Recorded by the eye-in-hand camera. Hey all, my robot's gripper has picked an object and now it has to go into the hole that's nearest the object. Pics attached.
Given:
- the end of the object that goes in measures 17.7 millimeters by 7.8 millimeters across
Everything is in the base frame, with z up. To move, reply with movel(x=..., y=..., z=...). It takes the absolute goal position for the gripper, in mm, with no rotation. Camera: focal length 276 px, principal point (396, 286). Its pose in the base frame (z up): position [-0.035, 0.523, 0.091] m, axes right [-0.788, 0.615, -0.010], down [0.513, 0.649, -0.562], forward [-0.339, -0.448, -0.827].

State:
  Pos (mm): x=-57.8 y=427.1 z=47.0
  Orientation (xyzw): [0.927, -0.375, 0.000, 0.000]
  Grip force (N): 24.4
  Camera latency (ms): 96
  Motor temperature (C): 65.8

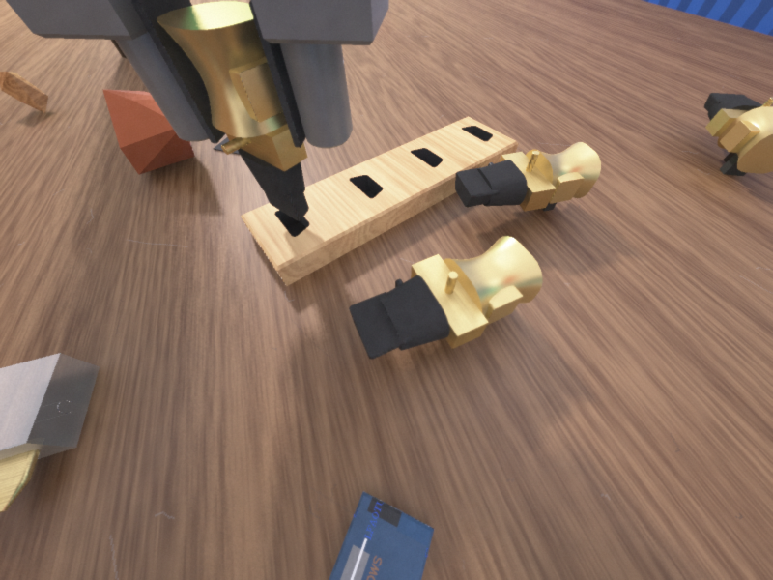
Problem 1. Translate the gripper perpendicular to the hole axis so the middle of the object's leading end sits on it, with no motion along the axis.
movel(x=-56.9, y=424.9, z=47.0)

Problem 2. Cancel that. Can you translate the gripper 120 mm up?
movel(x=-57.8, y=427.1, z=167.0)
